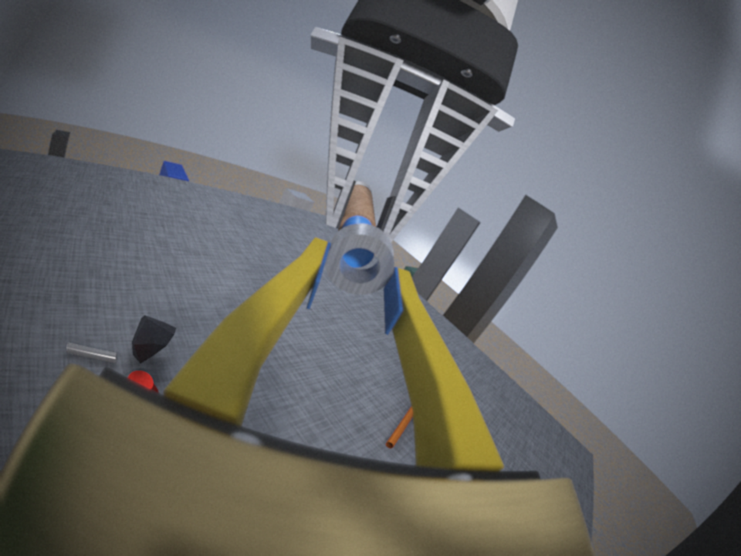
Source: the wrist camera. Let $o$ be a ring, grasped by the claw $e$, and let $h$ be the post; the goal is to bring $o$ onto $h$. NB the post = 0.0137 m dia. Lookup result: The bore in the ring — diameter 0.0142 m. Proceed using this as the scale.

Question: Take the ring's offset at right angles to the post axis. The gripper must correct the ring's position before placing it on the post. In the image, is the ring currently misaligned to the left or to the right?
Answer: To the right

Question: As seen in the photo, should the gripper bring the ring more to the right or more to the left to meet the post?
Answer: It should bring it more to the left.

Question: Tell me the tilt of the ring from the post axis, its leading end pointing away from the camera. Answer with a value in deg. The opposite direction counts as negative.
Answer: 1

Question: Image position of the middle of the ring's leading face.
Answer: [361, 253]

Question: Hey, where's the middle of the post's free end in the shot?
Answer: [356, 252]

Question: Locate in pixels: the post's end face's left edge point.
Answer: [338, 252]

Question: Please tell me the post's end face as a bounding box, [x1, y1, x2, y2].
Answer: [338, 235, 374, 267]

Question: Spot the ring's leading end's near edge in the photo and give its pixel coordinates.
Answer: [361, 223]

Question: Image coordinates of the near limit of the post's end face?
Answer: [356, 235]

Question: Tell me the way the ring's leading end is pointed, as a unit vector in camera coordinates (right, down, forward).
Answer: [0.00, -0.53, 0.85]

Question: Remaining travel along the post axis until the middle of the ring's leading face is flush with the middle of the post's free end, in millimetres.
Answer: 1.6 mm

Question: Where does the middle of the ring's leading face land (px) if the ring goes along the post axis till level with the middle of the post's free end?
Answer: [360, 251]

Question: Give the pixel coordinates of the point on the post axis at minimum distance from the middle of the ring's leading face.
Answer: [356, 254]
